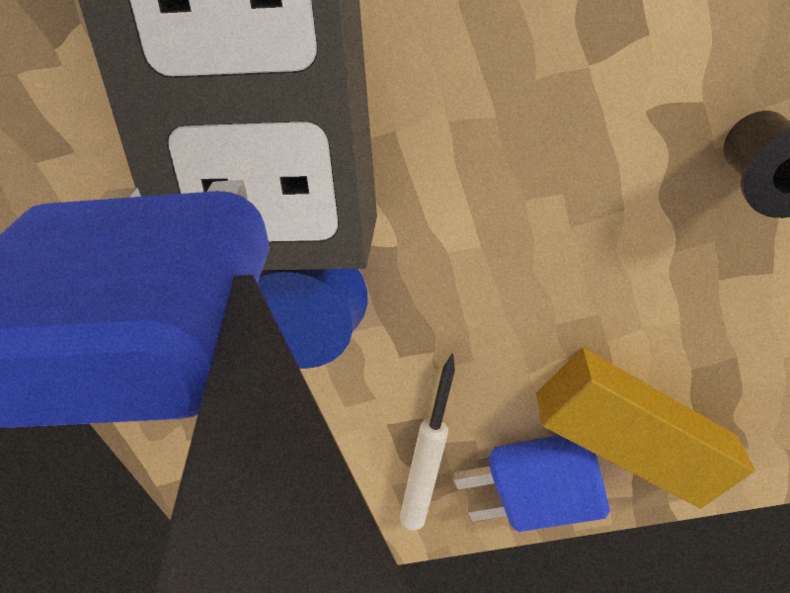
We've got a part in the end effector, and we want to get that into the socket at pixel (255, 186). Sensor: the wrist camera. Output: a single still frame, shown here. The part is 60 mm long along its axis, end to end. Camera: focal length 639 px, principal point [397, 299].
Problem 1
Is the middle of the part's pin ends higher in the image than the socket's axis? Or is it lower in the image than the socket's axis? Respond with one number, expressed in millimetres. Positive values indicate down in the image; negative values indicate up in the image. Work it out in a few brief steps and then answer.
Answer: Leading end at [178, 192], socket at [255, 186]
Gap along the axis ≈ 41.6 mm
Pushed straight in, it lands at [234, 125]
Its miss has a component of 60.7 px up in the image
Scale that way ≈ 3.62 px/mm
Offset = 60.7 / 3.62 = 16.8 mm
So: -16.8
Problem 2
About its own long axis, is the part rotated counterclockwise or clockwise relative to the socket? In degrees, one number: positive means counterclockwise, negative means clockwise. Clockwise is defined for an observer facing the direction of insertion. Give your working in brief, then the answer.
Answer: Across its leading end, its midline runs from [175, 183] to [181, 201]
Matched to the socket, that would run from [176, 183] to [181, 201]
So it's rolled about 2° counterclockwise
So: 2
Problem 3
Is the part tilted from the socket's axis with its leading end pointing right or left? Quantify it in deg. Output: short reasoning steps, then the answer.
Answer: Leading end at [178, 192]
50 mm back along its center line: [71, 344]
If it were straight, that would be at [53, 340]
The difference has a component of 15.6 px right
At about 6.88 px/mm, that's 15.6 / 6.88 = 2.3 mm
Its rear end leans asin(2.3 / 50) = 3° that way, so its leading end points left
So: left, 3°
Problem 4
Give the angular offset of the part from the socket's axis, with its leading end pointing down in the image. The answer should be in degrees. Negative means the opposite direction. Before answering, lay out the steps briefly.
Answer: Leading end at [178, 192]
50 mm back along its center line: [71, 344]
If it were straight, that would be at [53, 340]
The difference has a component of 4.5 px down in the image
At about 6.01 px/mm, that's 4.5 / 6.01 = 0.7 mm
Its rear end leans asin(0.7 / 50) = 1° that way, so its leading end points up in the image
So: -1
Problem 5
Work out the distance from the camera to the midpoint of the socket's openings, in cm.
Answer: 18.2 cm
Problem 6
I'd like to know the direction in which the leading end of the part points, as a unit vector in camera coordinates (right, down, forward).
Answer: [0.02, -0.57, 0.82]
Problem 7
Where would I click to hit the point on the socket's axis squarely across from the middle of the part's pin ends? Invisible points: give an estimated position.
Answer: [207, 263]
